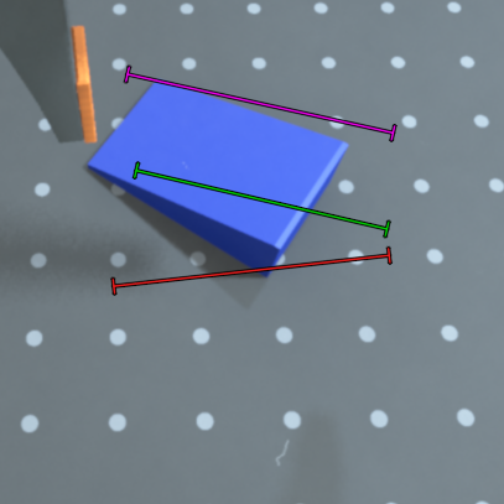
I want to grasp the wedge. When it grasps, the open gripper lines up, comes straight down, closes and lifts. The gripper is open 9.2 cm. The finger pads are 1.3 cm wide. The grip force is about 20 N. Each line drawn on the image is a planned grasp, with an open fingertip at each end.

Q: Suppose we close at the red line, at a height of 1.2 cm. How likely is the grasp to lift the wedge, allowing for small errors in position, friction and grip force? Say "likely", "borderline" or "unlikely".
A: unlikely
